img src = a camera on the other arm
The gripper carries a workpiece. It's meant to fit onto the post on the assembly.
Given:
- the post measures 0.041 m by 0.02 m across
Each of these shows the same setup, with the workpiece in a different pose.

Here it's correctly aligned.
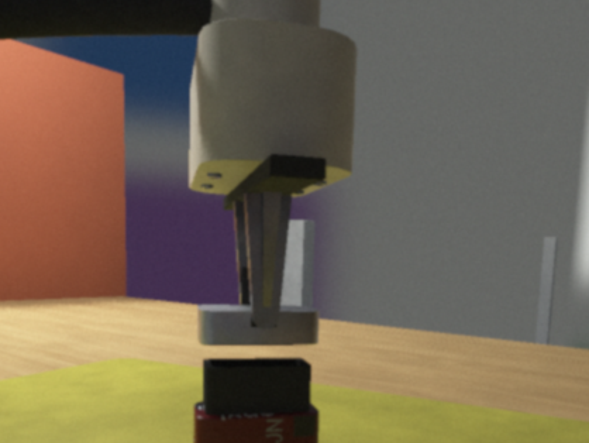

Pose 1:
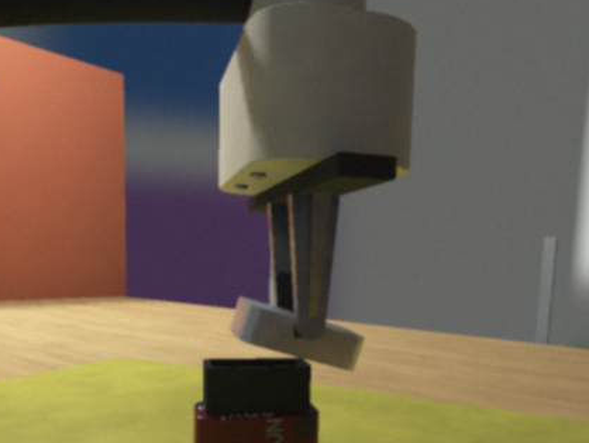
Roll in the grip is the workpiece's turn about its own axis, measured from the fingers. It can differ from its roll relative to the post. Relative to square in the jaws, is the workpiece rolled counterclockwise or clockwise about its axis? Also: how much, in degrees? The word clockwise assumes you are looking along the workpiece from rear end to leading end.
counterclockwise, 2°

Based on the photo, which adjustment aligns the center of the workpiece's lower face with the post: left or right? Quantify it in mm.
left, 13 mm

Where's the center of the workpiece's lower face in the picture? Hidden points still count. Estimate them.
(291, 350)

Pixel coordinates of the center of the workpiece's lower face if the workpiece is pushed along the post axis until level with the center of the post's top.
(290, 370)

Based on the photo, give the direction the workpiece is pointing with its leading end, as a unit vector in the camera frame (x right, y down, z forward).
[-0.31, 0.95, 0.09]

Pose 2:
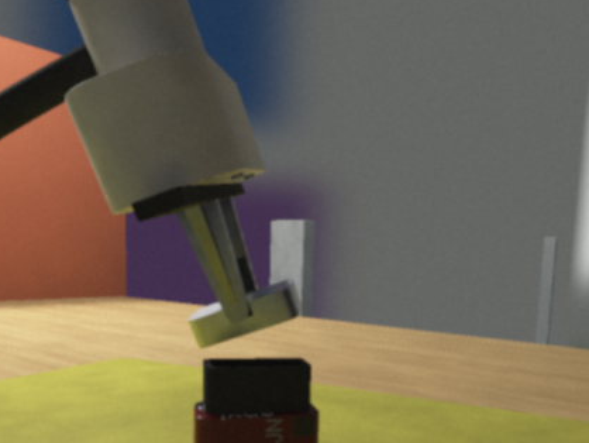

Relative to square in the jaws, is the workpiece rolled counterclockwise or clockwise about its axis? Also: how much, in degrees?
0°

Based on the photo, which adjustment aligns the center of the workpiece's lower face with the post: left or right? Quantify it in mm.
right, 2 mm

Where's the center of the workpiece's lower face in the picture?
(251, 326)

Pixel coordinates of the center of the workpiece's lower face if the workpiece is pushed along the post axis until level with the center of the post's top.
(251, 352)

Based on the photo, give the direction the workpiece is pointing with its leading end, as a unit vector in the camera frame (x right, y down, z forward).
[0.32, 0.91, 0.25]

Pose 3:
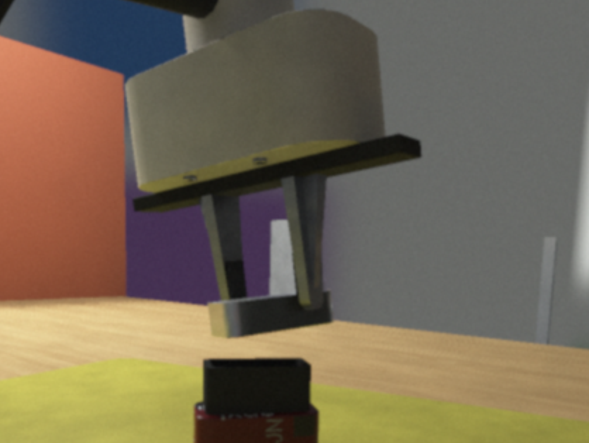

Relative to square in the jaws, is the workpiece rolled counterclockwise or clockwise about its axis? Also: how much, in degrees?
clockwise, 27°

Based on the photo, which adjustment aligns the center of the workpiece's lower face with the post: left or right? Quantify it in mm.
left, 6 mm

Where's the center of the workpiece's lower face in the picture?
(273, 329)

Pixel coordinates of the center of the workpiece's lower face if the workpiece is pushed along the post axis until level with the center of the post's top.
(272, 362)

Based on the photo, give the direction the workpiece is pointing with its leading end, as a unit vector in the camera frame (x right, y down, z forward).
[0.10, 0.99, 0.11]

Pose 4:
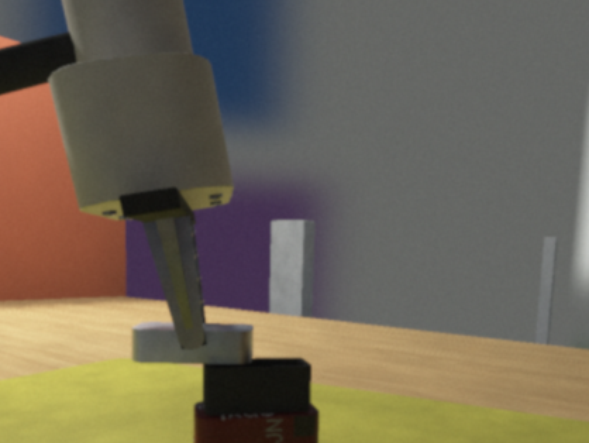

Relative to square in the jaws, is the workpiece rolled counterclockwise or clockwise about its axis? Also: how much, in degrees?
clockwise, 6°

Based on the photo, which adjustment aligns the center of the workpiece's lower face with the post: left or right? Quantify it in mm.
right, 24 mm

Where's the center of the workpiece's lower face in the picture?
(194, 358)

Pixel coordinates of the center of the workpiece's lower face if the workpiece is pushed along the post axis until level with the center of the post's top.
(194, 358)

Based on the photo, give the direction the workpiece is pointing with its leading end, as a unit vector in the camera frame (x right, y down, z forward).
[-0.03, 0.99, 0.14]

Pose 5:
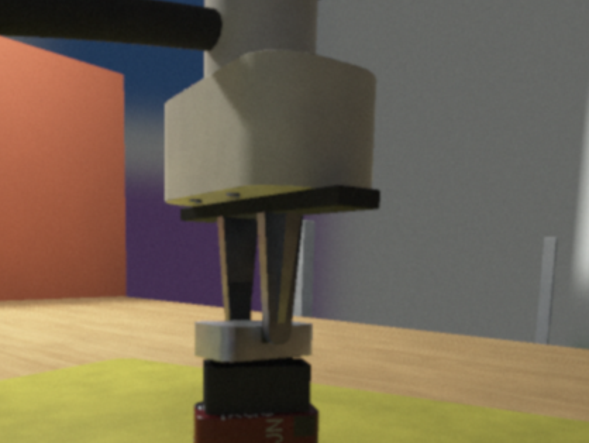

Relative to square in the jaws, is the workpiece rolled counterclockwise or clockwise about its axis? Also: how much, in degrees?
counterclockwise, 11°

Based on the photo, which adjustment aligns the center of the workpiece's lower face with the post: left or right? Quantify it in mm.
right, 1 mm

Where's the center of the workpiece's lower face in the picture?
(255, 355)

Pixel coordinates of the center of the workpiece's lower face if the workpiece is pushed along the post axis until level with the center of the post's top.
(254, 360)

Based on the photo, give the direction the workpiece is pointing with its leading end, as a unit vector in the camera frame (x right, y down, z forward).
[-0.04, 0.99, 0.09]

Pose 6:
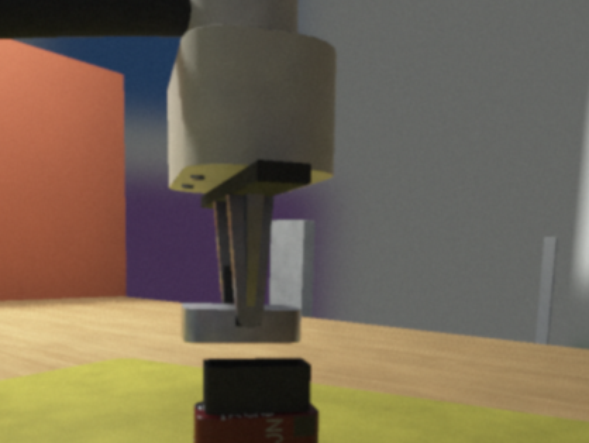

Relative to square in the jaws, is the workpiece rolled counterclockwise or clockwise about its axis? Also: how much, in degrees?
clockwise, 2°

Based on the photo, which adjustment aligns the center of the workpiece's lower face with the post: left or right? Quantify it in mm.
right, 7 mm

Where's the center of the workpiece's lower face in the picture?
(240, 338)

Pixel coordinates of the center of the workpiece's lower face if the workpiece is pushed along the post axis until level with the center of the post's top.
(240, 360)

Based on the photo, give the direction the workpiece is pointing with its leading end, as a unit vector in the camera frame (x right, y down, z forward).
[-0.04, 0.99, 0.13]

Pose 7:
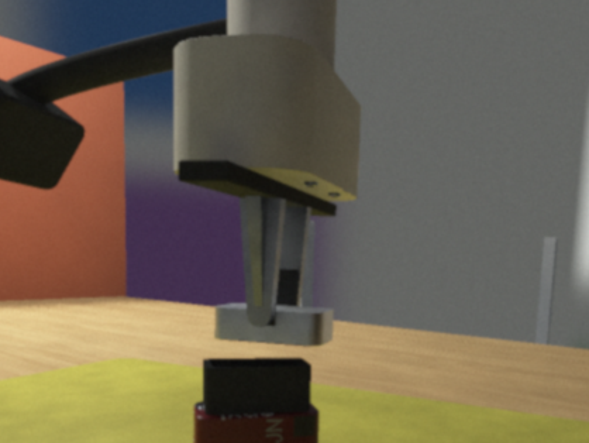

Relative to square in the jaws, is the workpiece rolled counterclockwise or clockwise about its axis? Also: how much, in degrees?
0°

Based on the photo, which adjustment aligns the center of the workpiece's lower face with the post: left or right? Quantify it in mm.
left, 7 mm

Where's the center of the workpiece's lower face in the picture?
(274, 339)

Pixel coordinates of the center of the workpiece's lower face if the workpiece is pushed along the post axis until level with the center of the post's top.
(273, 358)

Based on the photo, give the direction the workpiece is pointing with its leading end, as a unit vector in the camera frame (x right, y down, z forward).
[-0.03, 0.99, 0.14]
